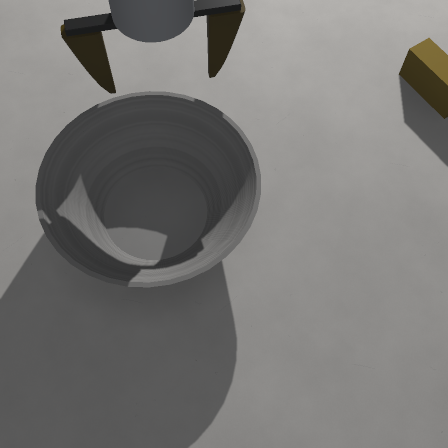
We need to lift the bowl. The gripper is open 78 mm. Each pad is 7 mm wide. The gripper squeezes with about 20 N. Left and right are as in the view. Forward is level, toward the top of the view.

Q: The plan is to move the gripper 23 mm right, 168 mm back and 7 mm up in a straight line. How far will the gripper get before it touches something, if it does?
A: About 22 mm
